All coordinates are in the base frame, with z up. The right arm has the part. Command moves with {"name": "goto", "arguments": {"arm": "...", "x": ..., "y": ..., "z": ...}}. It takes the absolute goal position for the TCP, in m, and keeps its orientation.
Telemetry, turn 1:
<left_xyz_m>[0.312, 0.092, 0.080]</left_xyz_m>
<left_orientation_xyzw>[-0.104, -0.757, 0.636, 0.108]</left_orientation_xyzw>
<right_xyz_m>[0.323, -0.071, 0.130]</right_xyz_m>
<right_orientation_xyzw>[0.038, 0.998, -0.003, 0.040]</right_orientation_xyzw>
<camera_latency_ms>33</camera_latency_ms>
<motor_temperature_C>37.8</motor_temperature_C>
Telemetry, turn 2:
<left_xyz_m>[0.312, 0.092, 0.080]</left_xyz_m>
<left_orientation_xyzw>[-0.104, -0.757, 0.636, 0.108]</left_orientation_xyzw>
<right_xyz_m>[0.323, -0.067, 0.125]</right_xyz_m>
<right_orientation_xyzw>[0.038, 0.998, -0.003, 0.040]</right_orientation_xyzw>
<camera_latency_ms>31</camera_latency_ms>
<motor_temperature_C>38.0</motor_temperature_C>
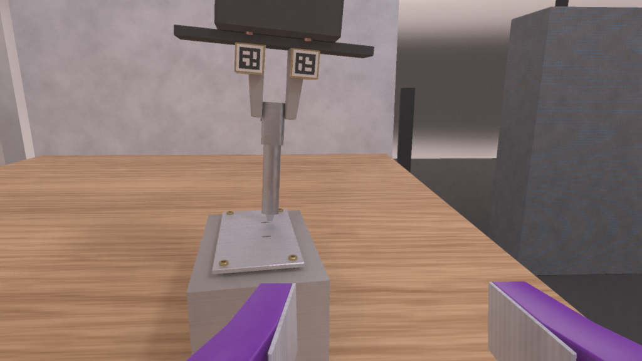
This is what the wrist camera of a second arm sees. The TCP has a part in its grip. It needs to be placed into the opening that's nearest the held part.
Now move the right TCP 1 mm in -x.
{"name": "goto", "arguments": {"arm": "right", "x": 0.322, "y": -0.067, "z": 0.125}}

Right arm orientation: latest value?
[0.038, 0.998, -0.003, 0.040]
